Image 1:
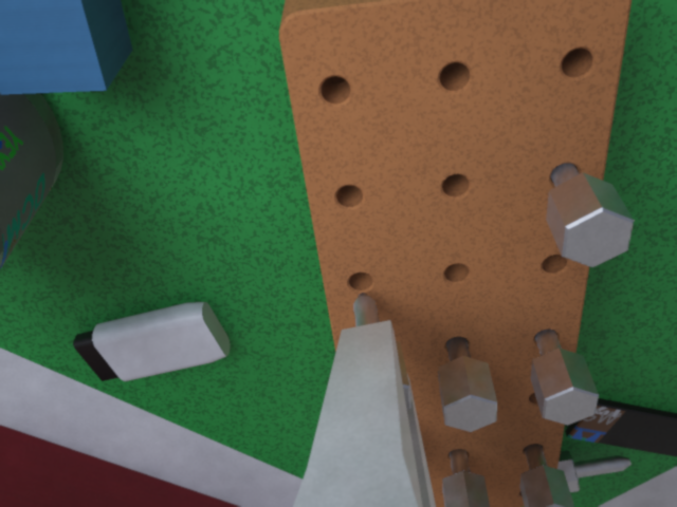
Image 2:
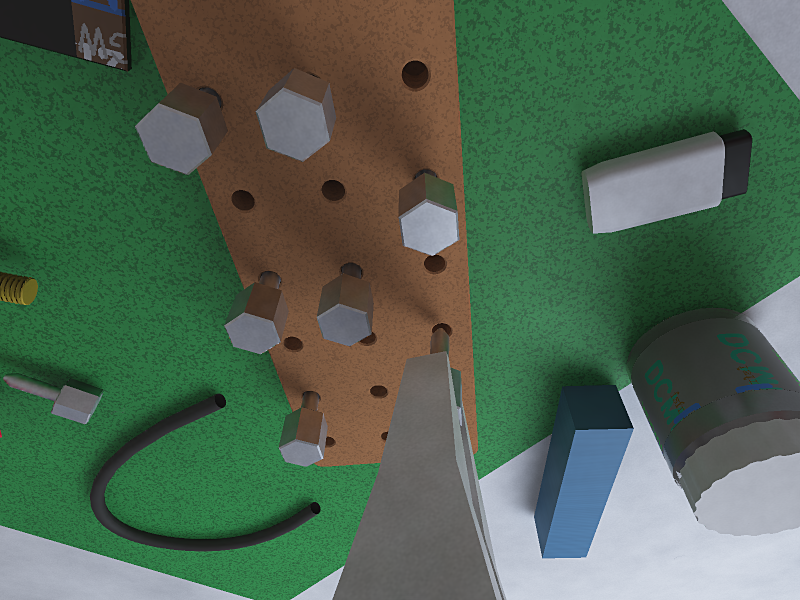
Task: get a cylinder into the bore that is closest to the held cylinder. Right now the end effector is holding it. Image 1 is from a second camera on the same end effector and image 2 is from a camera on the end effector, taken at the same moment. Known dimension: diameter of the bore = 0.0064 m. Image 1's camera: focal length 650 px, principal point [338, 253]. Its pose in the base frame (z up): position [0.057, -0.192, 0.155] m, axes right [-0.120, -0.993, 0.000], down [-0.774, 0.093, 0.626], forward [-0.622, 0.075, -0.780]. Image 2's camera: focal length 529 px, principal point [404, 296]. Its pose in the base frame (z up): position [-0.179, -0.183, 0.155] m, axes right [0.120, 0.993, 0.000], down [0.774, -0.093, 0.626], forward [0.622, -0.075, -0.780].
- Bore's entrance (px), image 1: [360, 282]
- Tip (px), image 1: [363, 296]
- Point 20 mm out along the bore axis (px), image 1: [363, 336]
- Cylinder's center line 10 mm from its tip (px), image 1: [367, 322]
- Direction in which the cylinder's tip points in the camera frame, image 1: [-0.08, -0.62, 0.78]
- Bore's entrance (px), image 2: [441, 331]
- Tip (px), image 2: [440, 330]
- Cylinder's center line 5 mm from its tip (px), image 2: [440, 341]
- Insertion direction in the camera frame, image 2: [0.00, -0.63, 0.78]
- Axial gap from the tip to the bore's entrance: 2.6 mm
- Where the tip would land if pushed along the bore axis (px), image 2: [440, 325]
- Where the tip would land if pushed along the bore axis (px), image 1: [362, 289]

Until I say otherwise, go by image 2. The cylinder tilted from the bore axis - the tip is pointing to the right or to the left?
Right

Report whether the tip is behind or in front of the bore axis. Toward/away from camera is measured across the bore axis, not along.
In front

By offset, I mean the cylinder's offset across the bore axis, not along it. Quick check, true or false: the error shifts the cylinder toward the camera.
True
